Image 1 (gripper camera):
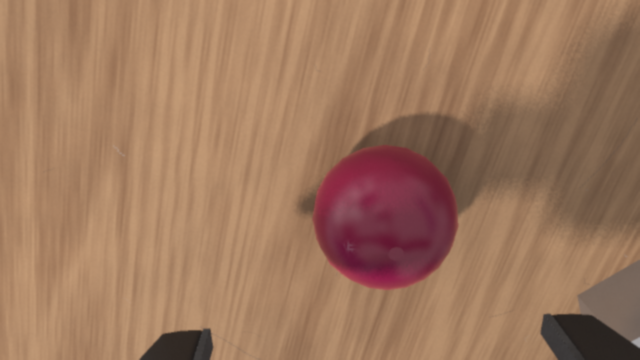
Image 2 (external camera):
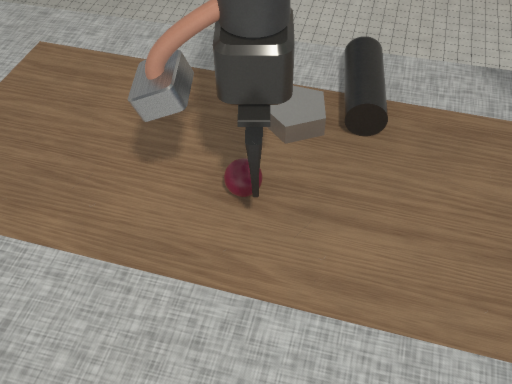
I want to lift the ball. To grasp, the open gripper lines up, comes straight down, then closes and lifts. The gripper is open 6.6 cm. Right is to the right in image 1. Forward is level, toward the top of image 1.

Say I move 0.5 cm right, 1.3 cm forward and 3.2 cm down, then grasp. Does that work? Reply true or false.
true
